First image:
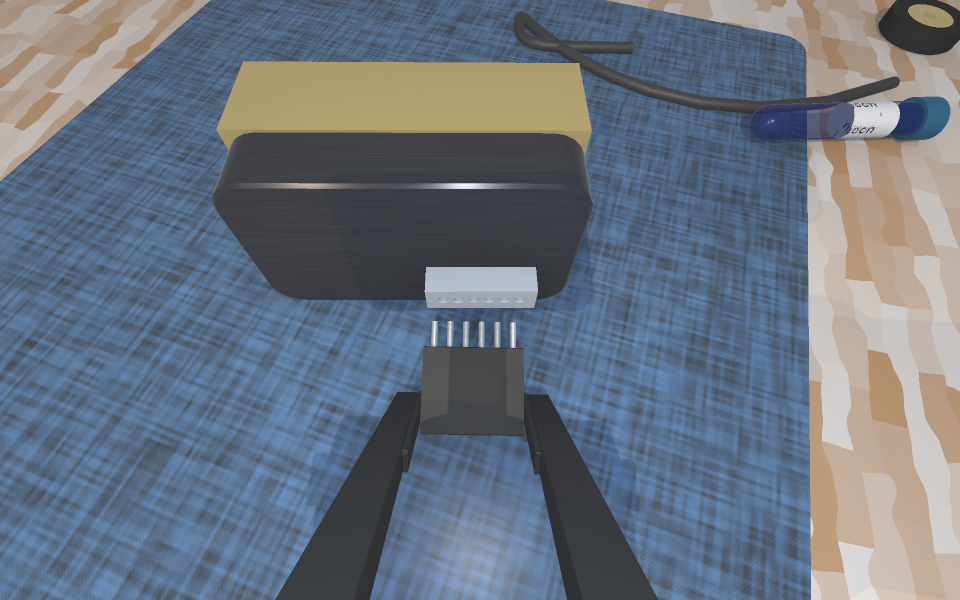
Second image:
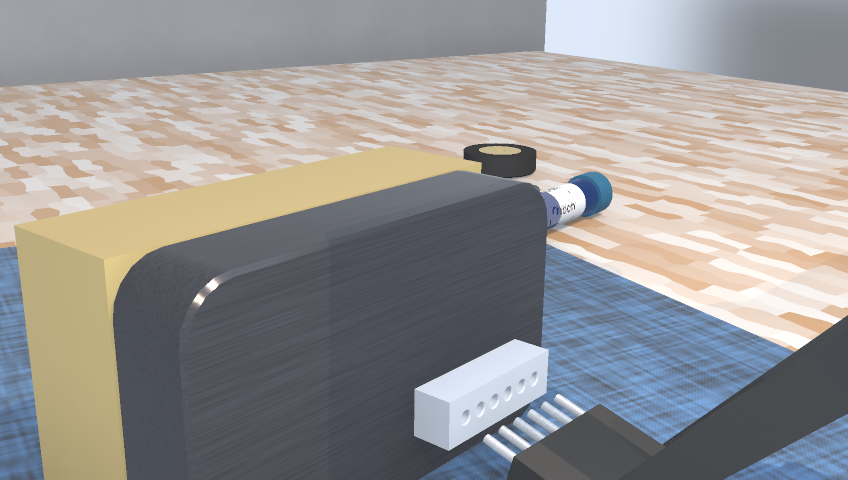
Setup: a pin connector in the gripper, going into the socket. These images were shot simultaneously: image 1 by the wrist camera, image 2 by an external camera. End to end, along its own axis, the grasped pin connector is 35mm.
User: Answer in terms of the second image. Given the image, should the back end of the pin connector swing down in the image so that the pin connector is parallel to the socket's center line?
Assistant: No
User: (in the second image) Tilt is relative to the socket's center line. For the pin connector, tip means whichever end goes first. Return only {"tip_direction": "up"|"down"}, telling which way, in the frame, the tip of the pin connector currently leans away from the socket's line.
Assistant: {"tip_direction": "up"}
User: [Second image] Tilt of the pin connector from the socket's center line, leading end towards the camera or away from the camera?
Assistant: Towards
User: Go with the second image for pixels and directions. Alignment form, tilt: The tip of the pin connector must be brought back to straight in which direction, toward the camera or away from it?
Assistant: The tip must be brought back 7° away from the camera.
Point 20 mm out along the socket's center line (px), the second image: (579, 426)
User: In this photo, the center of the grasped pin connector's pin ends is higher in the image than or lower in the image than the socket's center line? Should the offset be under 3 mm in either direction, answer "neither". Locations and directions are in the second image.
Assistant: neither
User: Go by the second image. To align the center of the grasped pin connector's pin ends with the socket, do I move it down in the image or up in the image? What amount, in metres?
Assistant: Up, 0.0023 m
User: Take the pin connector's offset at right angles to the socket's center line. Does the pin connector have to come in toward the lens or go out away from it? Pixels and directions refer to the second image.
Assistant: out
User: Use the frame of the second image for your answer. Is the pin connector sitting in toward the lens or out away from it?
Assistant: in
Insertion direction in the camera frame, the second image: [-0.76, -0.20, 0.62]
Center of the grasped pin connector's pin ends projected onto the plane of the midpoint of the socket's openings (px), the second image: (494, 406)
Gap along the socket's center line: 0.0075 m
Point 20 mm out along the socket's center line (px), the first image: (481, 356)
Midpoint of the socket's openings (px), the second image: (501, 397)
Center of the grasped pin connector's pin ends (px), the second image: (523, 416)
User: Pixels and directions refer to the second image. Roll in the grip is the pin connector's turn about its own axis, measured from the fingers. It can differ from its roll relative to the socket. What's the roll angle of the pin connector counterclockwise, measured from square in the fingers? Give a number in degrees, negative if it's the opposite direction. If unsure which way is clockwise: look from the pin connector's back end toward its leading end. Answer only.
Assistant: 0
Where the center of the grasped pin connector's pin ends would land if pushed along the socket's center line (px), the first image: (473, 301)
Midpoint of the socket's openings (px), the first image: (481, 300)
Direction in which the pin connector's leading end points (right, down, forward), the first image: [0.02, -0.97, 0.25]
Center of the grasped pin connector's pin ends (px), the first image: (474, 322)
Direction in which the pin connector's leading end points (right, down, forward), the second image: [-0.72, -0.45, 0.54]
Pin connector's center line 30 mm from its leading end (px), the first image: (472, 417)
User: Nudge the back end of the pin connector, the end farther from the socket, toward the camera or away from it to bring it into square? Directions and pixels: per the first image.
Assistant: Toward the camera
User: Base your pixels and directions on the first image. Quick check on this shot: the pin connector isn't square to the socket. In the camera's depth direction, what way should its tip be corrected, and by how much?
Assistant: Away from the camera, 15°
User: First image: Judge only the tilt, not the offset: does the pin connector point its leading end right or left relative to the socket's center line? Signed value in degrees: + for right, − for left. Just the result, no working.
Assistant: 1
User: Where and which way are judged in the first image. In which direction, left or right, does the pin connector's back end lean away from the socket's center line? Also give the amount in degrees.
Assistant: Left, 1°
